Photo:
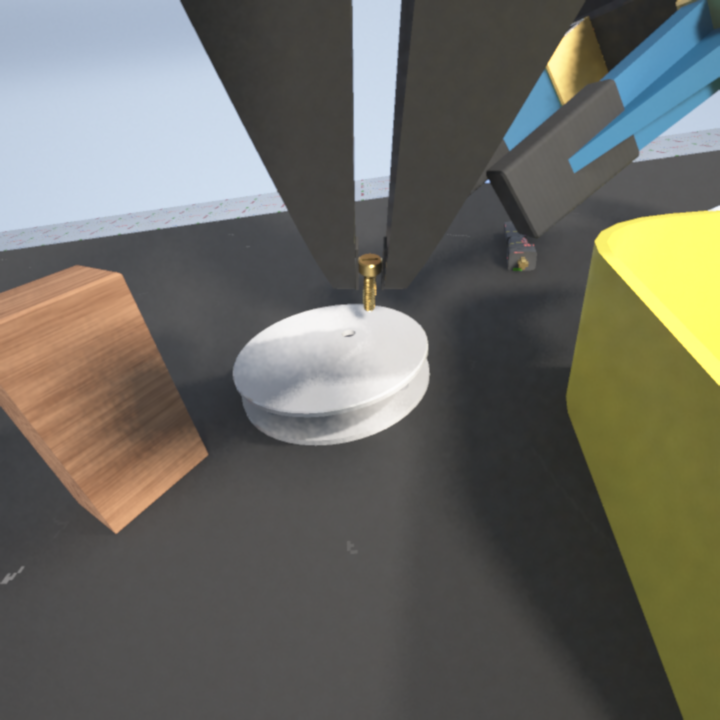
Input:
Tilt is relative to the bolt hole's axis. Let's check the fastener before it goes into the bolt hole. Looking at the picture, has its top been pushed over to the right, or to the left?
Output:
Right

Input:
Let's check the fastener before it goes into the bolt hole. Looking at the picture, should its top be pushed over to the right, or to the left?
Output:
Left

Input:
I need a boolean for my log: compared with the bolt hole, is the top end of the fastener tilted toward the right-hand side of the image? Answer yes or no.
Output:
yes

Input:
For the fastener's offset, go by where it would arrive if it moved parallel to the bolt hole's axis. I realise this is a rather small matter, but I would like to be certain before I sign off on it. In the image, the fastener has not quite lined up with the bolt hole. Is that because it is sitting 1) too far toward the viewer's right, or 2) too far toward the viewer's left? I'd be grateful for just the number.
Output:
1

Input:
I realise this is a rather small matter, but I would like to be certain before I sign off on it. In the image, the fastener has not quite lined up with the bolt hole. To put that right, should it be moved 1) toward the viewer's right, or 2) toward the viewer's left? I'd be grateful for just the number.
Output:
2

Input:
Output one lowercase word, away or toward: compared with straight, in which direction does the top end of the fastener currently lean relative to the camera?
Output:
toward

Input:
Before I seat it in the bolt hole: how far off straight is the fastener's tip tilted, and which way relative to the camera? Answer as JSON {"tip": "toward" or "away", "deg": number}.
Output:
{"tip": "away", "deg": 12.3}

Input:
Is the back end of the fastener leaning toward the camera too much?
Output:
Yes
